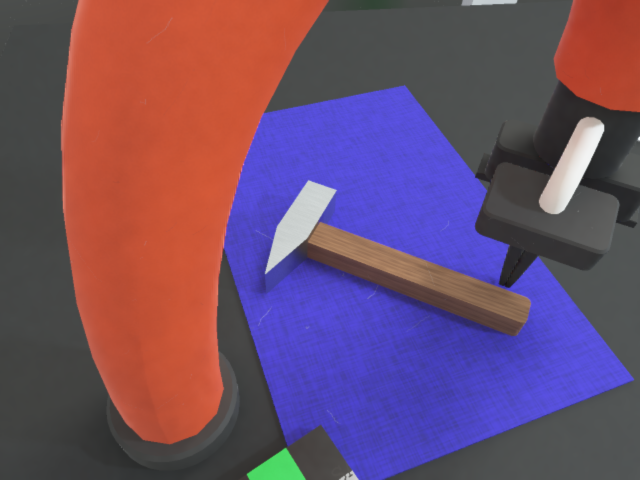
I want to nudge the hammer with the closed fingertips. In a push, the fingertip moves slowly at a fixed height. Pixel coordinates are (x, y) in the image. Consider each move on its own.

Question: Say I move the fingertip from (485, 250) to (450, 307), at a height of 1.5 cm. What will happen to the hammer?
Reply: It slides, and turns clockwise by about 15° (seen from above).

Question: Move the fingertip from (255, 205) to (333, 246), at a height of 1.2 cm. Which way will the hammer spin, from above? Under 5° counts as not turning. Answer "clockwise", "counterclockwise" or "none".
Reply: none

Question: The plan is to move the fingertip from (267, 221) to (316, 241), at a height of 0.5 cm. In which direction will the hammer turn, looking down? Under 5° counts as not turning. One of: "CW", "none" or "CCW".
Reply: none

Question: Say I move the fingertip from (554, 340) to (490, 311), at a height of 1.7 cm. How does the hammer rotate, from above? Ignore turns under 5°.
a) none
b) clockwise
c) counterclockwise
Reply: a

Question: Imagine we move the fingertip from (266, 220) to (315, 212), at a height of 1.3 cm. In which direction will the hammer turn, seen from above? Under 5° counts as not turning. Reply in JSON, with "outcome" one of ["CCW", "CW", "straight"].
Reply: {"outcome": "CW"}

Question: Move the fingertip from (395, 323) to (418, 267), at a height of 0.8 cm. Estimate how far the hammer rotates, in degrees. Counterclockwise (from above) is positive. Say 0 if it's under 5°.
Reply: 19

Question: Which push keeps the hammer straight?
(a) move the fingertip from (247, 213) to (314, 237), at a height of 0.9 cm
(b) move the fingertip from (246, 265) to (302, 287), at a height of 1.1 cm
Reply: (a)

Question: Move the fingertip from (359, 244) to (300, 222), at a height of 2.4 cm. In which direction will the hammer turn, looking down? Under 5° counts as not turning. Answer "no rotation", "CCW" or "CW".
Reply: no rotation

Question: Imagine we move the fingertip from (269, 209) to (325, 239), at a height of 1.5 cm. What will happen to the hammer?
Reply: It slides along with almost no turn.
